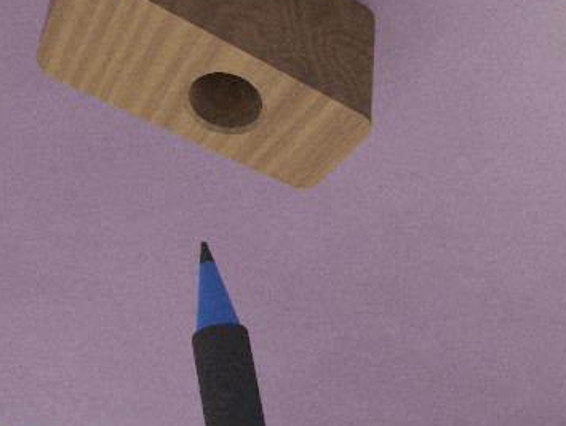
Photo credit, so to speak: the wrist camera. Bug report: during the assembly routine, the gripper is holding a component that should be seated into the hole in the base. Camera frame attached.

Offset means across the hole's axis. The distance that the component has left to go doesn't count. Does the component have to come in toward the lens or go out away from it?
out
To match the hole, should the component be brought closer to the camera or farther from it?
Farther
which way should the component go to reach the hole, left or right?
right
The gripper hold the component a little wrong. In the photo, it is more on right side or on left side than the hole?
Left side
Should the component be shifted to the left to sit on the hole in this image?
No
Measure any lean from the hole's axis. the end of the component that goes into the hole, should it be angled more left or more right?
right
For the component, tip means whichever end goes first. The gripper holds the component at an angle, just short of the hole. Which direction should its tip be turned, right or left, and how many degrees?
Right, 15 degrees
